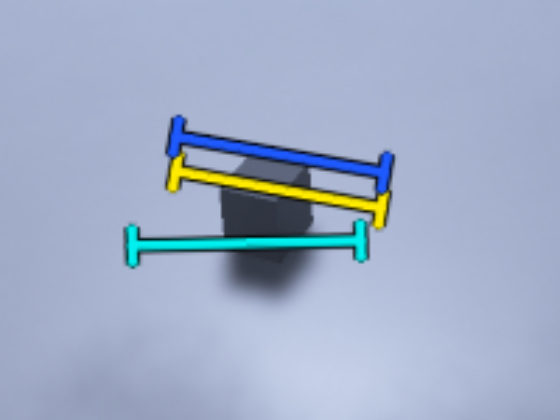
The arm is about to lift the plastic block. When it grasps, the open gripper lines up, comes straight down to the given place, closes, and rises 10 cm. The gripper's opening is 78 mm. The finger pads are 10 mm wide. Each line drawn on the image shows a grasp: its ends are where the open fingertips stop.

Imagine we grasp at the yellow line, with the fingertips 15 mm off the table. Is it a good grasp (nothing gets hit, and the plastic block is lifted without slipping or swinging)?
Yes
